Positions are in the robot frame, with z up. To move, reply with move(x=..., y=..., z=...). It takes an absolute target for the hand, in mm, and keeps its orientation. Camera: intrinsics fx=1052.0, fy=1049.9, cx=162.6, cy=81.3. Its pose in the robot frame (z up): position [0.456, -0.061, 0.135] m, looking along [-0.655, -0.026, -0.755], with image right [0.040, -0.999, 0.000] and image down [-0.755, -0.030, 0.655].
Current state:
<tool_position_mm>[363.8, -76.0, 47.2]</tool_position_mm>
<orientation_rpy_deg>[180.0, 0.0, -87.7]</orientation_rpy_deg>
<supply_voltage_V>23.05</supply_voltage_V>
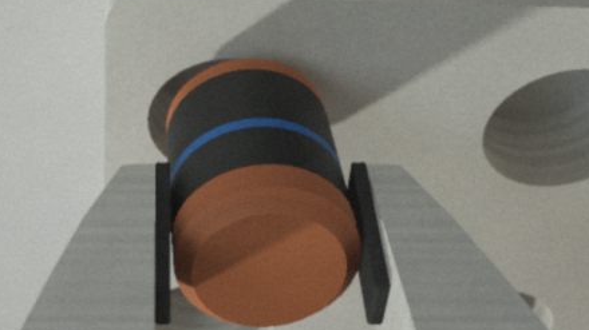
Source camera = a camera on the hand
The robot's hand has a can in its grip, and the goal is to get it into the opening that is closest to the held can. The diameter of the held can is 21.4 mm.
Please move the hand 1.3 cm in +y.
move(x=363.8, y=-63.0, z=47.2)
